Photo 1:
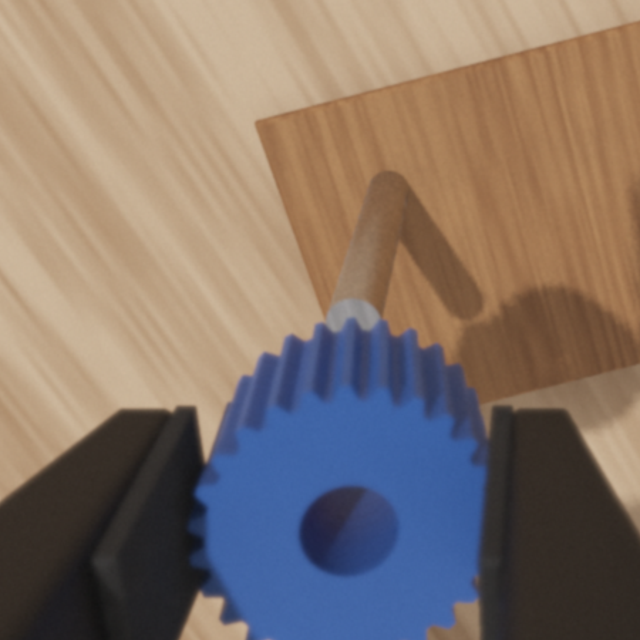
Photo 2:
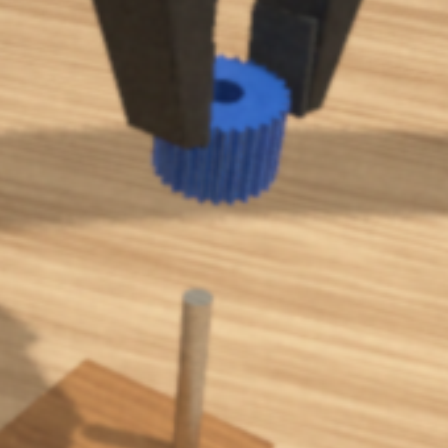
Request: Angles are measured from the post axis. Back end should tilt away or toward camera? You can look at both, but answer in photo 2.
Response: away

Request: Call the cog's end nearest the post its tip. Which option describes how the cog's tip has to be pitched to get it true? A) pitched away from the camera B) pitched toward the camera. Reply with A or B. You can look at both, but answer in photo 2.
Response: B

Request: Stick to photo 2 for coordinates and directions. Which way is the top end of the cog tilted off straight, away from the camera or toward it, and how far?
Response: Toward the camera, 9 degrees

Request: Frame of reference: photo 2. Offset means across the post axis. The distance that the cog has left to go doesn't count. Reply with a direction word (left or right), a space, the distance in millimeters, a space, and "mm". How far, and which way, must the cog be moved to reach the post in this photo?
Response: left 1 mm

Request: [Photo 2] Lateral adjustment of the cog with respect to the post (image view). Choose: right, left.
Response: Left

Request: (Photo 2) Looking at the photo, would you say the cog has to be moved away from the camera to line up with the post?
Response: Yes

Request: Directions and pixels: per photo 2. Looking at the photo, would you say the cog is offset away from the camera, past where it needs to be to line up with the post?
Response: No

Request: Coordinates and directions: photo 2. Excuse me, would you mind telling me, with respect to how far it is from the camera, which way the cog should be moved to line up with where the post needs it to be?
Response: Farther from the camera
